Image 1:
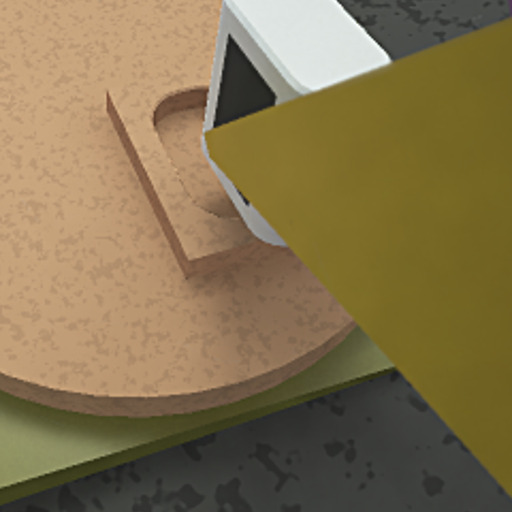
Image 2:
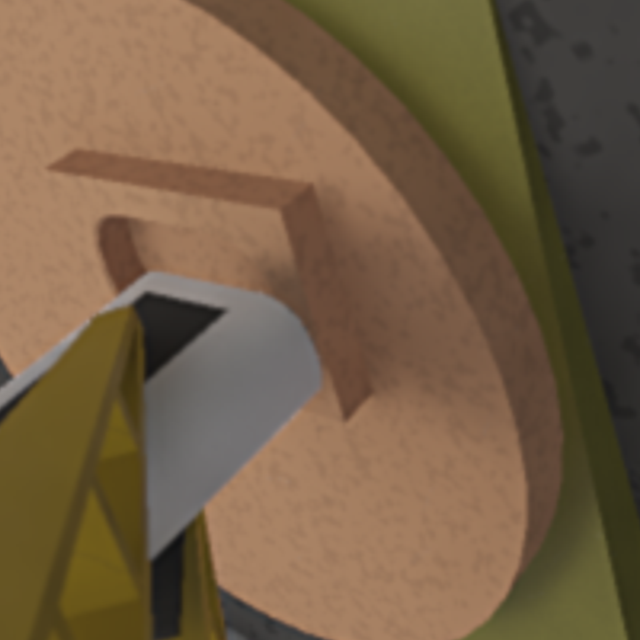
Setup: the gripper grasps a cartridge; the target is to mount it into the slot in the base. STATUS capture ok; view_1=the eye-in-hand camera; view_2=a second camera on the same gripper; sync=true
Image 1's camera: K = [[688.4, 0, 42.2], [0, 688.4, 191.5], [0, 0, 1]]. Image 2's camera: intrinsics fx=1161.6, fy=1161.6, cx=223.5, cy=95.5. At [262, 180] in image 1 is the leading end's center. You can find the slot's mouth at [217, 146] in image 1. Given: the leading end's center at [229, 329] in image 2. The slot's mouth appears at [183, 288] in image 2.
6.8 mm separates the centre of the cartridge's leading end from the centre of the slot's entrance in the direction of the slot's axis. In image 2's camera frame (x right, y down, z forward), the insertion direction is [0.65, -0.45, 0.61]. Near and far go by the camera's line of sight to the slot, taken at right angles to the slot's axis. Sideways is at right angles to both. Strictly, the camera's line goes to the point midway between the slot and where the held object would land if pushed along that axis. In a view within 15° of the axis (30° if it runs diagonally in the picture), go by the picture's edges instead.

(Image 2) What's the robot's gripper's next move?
Shift the cartridge 8.5 mm up in the image and 13.9 mm away from the camera. Then slide it straight in.
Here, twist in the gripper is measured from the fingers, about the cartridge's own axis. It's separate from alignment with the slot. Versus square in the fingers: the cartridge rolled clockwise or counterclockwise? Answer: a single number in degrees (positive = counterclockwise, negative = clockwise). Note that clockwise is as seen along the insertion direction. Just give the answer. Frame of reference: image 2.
0
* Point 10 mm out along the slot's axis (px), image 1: [223, 114]
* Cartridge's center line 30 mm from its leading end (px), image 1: [293, 66]
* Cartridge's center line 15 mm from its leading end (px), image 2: [153, 396]
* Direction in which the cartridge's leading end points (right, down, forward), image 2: [0.65, -0.45, 0.61]
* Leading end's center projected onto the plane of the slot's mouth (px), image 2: [261, 301]
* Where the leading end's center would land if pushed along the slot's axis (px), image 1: [256, 201]
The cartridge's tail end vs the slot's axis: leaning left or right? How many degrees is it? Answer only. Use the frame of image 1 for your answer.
0°
